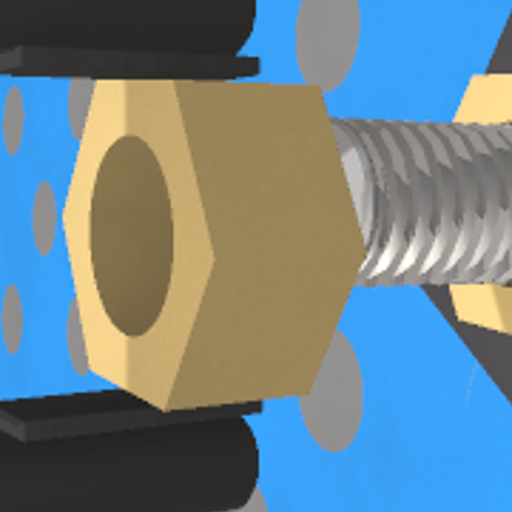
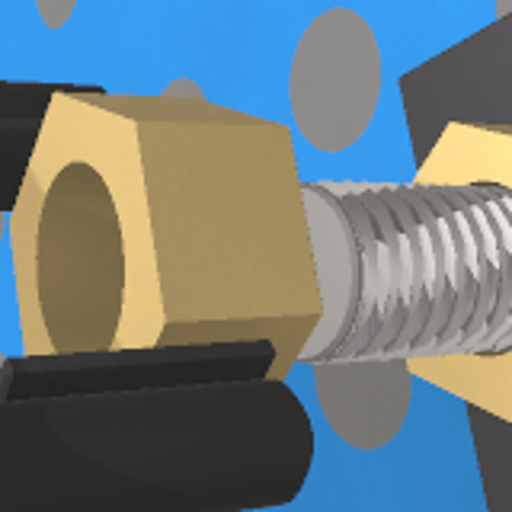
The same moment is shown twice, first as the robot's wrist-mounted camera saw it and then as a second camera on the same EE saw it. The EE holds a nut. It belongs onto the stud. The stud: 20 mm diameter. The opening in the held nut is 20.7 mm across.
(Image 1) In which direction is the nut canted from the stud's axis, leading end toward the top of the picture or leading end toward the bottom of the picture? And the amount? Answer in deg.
Up, 1°
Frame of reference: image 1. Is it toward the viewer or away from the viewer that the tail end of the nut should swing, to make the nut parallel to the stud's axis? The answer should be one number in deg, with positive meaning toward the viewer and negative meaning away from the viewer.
-2
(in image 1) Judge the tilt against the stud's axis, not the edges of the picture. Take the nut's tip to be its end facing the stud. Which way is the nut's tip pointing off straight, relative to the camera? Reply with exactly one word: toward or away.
away
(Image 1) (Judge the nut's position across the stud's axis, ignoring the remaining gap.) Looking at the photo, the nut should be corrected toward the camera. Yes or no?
No
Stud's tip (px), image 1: (321, 202)
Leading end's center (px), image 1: (269, 230)
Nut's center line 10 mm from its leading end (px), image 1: (189, 233)
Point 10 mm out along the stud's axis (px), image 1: (243, 201)
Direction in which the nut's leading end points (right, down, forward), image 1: [0.87, 0.00, 0.49]
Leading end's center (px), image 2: (223, 261)
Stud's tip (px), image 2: (296, 272)
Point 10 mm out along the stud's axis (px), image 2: (218, 274)
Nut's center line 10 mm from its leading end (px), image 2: (139, 264)
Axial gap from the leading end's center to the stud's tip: 7 mm
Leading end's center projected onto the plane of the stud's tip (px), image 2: (278, 260)
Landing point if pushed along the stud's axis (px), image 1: (326, 230)
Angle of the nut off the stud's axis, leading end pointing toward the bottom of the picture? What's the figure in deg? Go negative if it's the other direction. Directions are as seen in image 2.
-1
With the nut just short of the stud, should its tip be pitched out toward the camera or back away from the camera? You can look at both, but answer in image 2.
Back away from the camera
